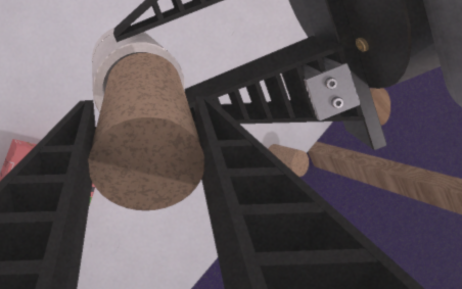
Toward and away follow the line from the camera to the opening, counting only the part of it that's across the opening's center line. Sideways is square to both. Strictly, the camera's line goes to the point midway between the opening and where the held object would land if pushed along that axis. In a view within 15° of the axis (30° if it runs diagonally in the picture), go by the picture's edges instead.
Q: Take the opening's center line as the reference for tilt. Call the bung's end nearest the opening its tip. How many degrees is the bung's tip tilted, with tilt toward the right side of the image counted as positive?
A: 13°
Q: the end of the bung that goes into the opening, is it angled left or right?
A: right
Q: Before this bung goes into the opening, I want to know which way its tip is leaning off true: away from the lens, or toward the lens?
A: Toward the lens
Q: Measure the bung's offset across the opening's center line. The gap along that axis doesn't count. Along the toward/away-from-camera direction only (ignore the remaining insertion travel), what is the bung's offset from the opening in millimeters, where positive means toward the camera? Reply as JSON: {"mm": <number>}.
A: {"mm": 3.3}
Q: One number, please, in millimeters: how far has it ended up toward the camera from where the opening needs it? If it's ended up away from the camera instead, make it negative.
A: +3.3 mm
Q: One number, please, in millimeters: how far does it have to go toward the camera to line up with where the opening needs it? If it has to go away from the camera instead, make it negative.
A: -3.3 mm
